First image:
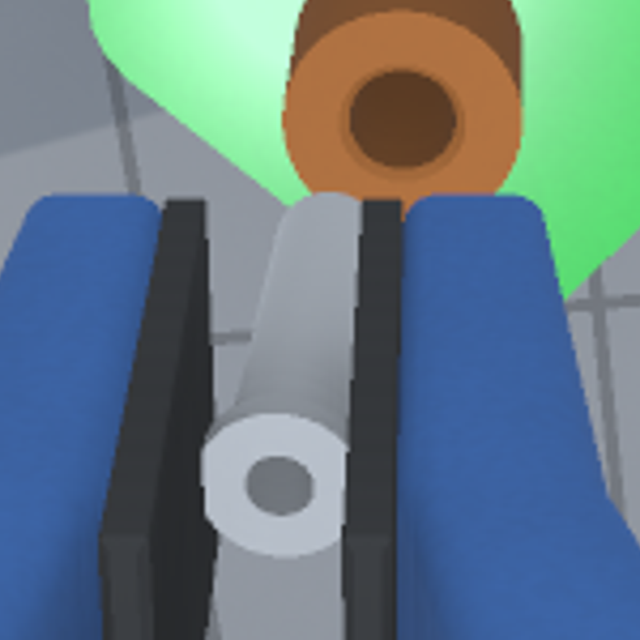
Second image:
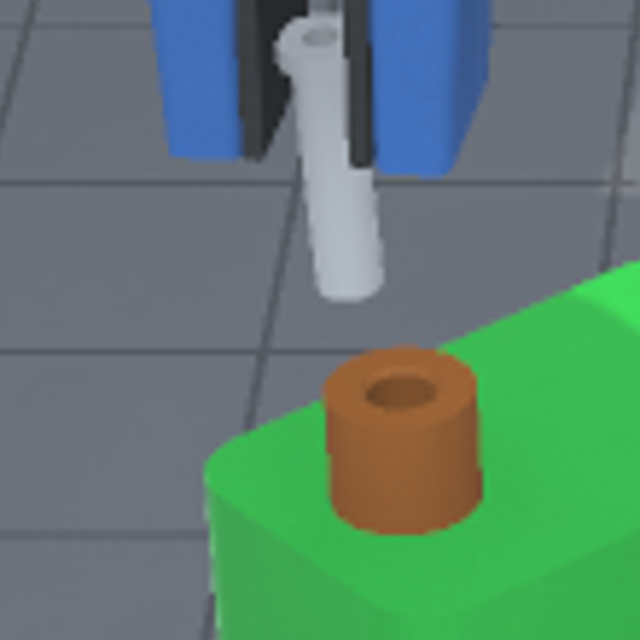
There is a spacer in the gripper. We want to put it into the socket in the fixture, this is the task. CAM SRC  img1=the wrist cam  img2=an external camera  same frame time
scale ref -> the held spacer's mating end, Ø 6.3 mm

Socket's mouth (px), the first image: [402, 124]
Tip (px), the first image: [330, 240]
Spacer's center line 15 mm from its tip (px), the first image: [304, 369]
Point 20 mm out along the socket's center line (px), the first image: [390, 268]
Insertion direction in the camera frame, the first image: [0.02, -0.48, 0.88]
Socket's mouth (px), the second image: [400, 387]
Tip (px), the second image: [350, 282]
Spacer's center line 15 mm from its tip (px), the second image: [334, 147]
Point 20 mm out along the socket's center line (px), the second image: [389, 208]
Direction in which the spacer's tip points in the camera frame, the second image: [0.12, 0.78, 0.61]
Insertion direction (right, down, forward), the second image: [0.08, 0.80, 0.60]
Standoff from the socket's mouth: 12.7 mm
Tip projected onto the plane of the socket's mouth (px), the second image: [358, 395]
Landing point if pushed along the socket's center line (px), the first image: [341, 151]
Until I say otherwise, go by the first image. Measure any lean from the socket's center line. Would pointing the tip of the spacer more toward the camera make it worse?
Yes
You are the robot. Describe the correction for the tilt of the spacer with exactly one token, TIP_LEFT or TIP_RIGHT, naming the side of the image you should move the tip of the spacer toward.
TIP_LEFT
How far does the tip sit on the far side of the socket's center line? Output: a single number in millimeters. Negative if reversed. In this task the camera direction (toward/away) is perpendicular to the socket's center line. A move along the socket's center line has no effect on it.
2.3
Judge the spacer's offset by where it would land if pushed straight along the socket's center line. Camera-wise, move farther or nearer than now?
Nearer
